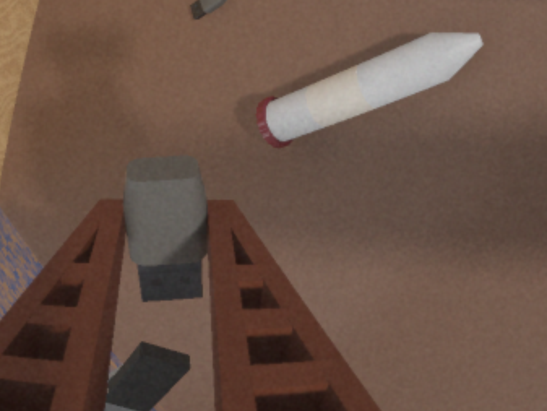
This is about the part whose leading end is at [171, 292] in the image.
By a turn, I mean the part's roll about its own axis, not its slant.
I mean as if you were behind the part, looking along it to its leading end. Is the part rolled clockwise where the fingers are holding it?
No
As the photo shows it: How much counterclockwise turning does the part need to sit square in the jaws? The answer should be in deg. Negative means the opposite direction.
-4
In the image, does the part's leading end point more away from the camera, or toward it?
Away
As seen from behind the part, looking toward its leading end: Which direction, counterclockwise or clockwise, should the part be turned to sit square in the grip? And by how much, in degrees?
Clockwise, 4 degrees
